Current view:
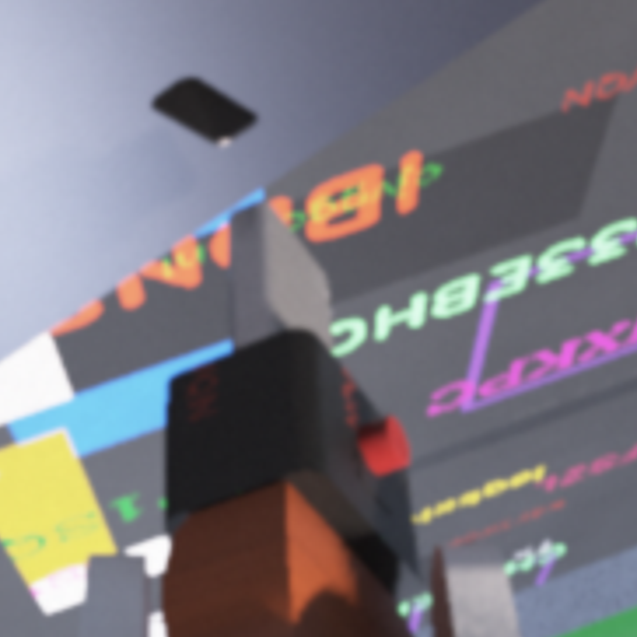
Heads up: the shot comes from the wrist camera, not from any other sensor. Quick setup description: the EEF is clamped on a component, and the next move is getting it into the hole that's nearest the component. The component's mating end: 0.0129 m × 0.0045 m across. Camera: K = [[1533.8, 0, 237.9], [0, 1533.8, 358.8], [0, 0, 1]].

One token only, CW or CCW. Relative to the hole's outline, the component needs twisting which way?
CCW
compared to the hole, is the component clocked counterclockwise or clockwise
clockwise
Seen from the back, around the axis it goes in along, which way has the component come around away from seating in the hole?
Clockwise
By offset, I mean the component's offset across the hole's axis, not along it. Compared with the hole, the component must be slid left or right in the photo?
Left
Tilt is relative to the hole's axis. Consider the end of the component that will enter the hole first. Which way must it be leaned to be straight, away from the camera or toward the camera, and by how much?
Toward the camera, 21°
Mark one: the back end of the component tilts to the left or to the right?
left
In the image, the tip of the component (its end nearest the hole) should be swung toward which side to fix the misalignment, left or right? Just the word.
left
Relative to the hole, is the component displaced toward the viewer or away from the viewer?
Toward the viewer
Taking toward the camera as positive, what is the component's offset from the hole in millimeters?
1.2 mm
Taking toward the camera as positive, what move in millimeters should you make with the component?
-1.2 mm
